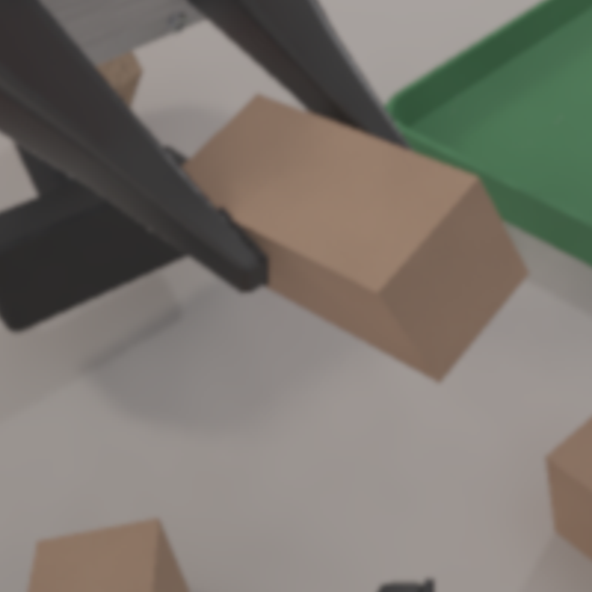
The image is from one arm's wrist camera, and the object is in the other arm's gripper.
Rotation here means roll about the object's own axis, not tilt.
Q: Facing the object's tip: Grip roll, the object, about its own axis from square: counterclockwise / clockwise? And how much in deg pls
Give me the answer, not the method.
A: counterclockwise, 19 degrees
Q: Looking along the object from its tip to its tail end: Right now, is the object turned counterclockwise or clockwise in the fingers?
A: counterclockwise
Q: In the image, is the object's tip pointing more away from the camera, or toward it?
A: toward
